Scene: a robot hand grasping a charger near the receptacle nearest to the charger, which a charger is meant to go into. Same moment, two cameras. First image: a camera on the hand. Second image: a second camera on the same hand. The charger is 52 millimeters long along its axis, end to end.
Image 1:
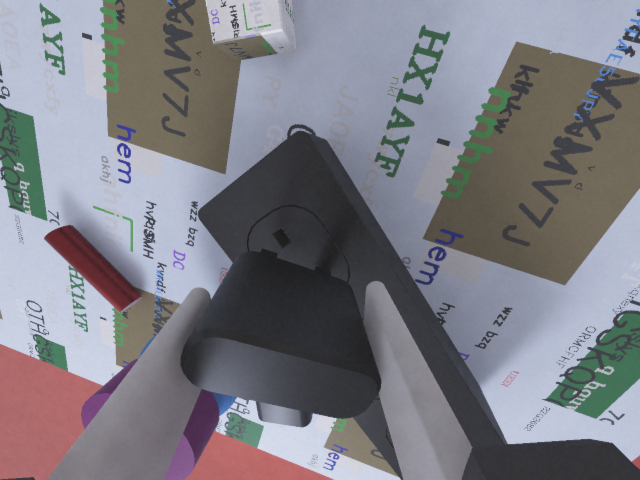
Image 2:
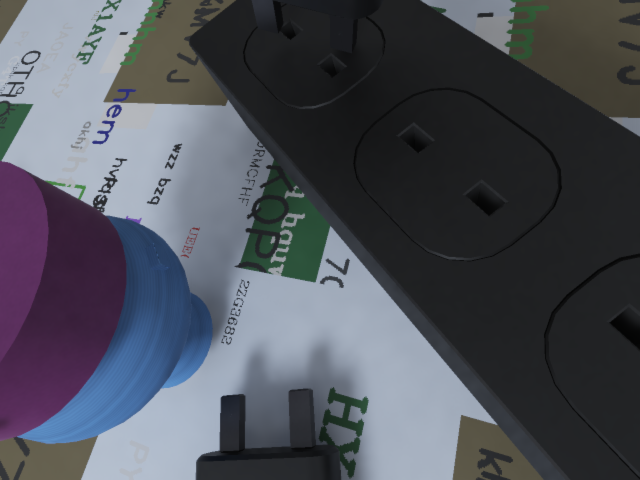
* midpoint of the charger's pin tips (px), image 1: (295, 263)
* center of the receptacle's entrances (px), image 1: (297, 260)
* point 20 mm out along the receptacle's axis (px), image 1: (281, 284)
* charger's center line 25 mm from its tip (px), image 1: (292, 302)
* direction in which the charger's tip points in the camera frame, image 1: [-0.05, -0.37, 0.93]
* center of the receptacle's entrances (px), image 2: (309, 46)
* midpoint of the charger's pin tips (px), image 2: (306, 36)
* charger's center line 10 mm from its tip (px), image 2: (303, 5)
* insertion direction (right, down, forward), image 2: [0.27, 0.35, 0.90]
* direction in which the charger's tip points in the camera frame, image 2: [0.04, 0.32, 0.94]
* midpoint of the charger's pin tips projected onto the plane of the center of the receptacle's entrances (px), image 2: (310, 46)
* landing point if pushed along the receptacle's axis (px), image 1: (297, 260)
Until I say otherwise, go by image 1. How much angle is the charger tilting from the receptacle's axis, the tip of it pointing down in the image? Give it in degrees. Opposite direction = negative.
-3
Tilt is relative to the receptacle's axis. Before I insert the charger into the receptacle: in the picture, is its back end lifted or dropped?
Dropped
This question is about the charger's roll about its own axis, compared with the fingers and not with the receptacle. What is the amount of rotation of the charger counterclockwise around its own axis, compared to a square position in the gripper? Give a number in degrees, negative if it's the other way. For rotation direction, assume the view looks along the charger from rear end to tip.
-23
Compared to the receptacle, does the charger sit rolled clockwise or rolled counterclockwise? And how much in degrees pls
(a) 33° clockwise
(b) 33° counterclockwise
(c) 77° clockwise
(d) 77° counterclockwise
b
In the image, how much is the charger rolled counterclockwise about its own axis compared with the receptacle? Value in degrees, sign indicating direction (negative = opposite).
33
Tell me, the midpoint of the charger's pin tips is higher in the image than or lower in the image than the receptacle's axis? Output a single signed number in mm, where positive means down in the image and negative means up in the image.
0.0
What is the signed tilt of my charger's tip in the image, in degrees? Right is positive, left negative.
-13°
